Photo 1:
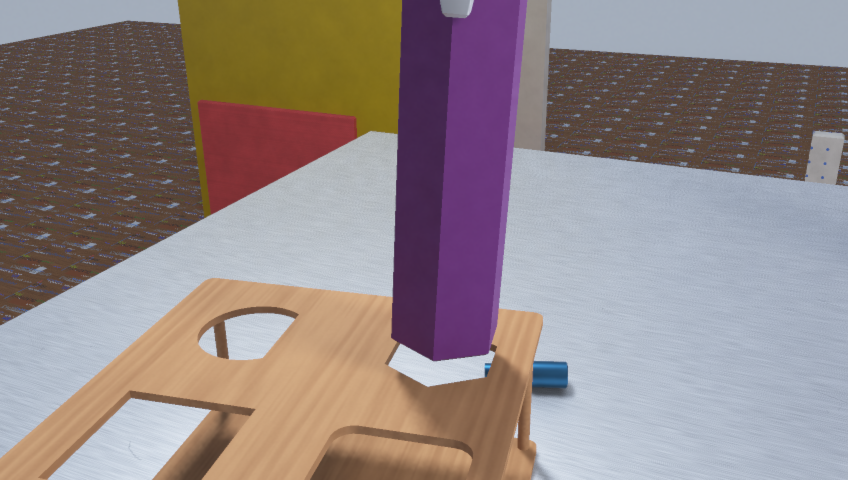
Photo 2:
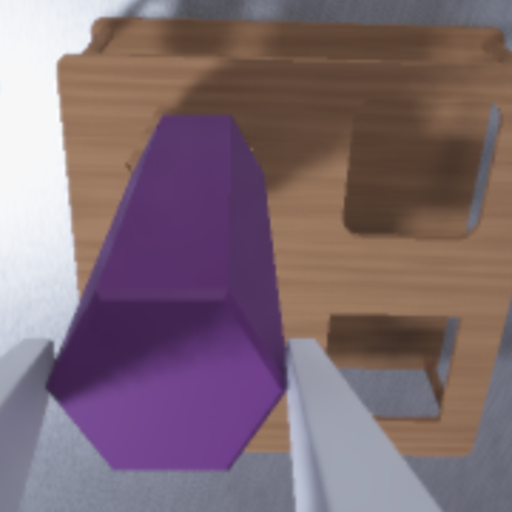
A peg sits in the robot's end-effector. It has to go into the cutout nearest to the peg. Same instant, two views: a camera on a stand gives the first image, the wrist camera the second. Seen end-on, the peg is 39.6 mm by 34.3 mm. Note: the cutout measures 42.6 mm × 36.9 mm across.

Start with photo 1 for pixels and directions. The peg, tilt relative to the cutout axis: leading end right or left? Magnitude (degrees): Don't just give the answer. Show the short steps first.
Leading end at [444, 334]
50 mm back along its center line: [453, 203]
If it were straight, that would be at [444, 202]
The difference has a component of 8.5 px right
At about 3.02 px/mm, that's 8.5 / 3.02 = 2.8 mm
Its rear end leans asin(2.8 / 50) = 3° that way, so its leading end points left
Answer: left, 3°
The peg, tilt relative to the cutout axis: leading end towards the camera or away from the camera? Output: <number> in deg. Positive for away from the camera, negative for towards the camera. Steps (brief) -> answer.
If it were straight, the peg would be seen about 60° from end-on
It's seen about 59° from end-on
Its rear end leans 60 - 59 = 1° towards the camera, so its leading end points away from the camera
Answer: +1
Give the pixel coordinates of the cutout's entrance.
[441, 354]
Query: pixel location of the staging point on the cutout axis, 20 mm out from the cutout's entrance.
[441, 305]
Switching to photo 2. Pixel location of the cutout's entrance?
[194, 167]
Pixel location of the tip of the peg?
[198, 172]
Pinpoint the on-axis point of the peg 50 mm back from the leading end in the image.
[189, 231]
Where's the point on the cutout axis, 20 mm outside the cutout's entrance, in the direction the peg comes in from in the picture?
[190, 190]
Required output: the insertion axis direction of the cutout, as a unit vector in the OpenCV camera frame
[0.01, -0.55, 0.83]
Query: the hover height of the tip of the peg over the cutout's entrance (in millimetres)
9.5 mm
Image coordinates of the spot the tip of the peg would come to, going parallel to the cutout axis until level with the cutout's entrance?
[199, 162]
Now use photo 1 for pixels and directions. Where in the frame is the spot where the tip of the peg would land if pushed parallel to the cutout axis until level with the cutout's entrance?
[444, 357]
